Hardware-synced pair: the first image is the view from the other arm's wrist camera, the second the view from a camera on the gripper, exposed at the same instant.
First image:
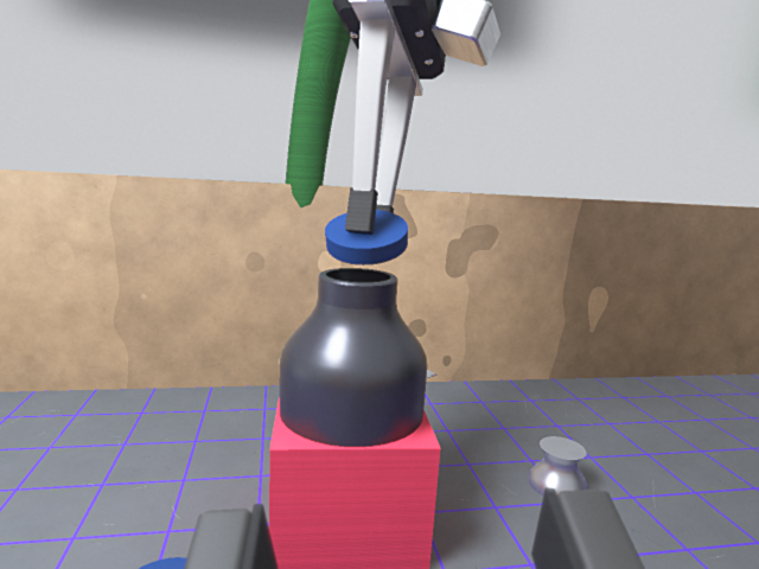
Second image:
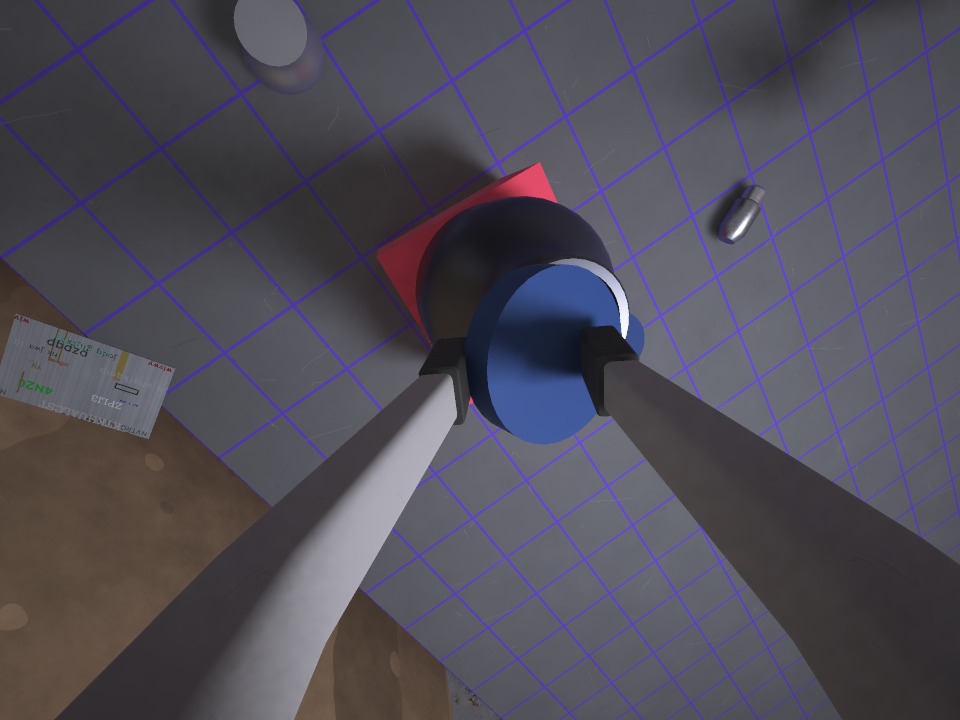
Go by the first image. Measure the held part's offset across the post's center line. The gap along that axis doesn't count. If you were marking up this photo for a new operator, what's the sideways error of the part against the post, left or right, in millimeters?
Right, 4 mm
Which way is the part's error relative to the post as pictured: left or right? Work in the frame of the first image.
Right
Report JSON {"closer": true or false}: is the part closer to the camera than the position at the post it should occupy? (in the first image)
{"closer": false}
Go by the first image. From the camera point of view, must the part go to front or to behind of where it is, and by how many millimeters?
To front, 17 mm
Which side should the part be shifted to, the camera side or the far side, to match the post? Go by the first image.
The camera side, 17 mm.
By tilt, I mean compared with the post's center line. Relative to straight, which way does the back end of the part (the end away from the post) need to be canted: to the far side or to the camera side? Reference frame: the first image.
Far side
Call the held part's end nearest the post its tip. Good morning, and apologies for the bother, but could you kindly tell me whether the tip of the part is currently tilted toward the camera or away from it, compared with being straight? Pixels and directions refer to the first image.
Away
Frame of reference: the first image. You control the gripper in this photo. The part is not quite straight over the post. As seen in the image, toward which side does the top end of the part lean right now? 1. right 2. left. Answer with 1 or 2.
2
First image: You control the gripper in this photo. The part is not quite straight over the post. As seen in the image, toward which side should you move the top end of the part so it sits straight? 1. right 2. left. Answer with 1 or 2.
1
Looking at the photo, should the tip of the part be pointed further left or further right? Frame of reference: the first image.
It should be pointed further left.
